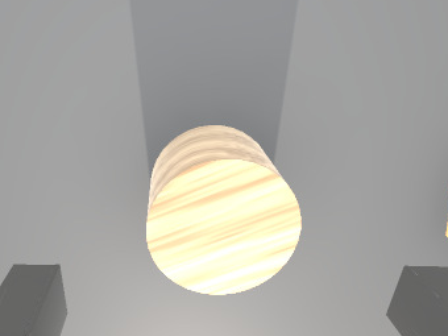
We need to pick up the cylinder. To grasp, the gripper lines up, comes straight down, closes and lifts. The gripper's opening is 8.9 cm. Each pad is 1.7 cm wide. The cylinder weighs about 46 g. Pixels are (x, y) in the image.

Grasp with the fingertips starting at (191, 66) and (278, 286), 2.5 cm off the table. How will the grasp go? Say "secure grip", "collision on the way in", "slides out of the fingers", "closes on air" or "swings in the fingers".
secure grip
